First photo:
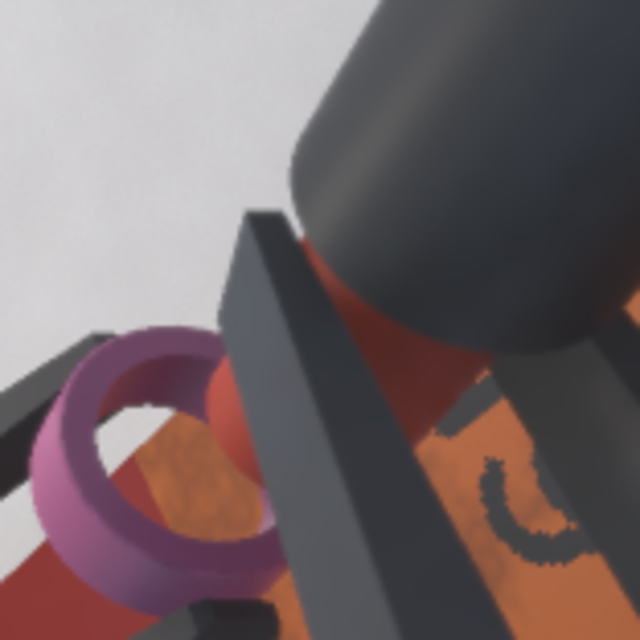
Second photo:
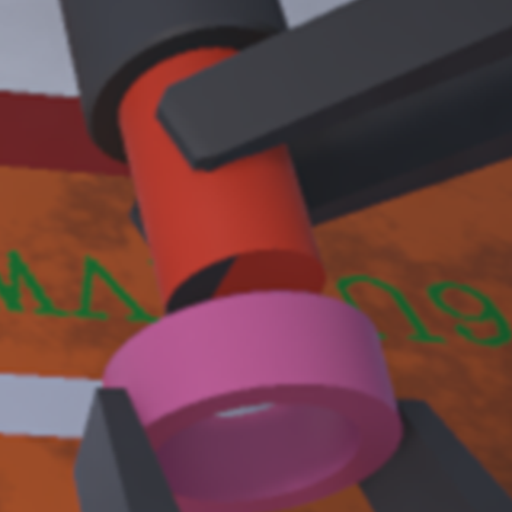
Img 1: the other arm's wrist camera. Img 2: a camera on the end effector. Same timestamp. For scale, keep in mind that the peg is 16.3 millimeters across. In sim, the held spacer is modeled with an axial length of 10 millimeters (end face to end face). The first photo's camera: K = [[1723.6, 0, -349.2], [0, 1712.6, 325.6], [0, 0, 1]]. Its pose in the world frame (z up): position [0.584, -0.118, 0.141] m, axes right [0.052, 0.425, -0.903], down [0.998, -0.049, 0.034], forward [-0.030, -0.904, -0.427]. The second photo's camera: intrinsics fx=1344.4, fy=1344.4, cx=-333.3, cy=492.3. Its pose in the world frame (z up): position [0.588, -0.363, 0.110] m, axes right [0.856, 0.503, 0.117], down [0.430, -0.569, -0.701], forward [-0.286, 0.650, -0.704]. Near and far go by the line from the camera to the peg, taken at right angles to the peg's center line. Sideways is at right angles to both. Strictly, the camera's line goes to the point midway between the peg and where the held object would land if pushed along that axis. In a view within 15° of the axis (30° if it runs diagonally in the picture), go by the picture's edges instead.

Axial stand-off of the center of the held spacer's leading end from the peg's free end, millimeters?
11.5 mm
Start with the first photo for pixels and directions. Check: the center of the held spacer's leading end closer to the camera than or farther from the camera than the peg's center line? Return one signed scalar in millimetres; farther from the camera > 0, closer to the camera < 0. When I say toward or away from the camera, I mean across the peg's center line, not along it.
+0.5
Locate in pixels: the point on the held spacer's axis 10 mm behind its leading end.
(164, 492)
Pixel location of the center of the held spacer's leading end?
(199, 445)
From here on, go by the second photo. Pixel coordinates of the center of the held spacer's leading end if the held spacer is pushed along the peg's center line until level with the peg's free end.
(212, 276)
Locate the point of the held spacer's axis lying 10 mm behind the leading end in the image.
(252, 453)
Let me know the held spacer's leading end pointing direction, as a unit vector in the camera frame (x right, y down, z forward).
[0.04, -0.88, 0.47]
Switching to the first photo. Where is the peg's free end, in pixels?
(303, 421)
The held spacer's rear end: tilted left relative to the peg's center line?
yes
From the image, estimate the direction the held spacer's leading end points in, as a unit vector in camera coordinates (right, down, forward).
[0.07, -0.51, -0.86]
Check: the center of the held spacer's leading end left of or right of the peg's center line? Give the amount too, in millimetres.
5.9 mm left
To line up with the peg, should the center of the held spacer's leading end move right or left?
right
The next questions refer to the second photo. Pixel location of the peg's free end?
(243, 297)
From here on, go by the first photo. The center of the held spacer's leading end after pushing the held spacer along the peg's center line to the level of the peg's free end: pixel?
(244, 378)
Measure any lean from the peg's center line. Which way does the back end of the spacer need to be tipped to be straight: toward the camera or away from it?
The back end needs to be tipped toward the camera.
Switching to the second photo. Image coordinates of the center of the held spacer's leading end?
(235, 367)
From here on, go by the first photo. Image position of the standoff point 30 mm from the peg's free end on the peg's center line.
(187, 574)
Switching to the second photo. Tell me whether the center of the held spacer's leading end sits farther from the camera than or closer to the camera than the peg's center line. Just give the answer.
closer
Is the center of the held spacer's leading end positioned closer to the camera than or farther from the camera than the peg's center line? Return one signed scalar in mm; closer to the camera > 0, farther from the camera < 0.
+5.3
